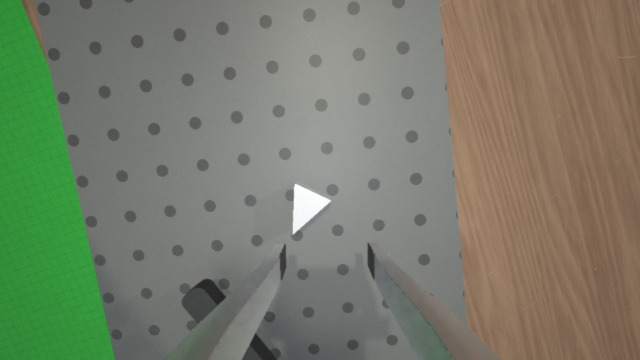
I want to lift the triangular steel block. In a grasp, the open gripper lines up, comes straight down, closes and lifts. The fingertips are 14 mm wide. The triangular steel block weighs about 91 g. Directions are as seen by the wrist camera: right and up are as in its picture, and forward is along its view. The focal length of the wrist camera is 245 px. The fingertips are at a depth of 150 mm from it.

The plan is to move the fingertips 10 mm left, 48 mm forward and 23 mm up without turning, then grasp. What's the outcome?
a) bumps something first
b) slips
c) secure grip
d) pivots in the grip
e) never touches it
c

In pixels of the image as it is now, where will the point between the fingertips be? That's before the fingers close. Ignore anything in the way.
(313, 207)

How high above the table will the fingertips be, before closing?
15 mm
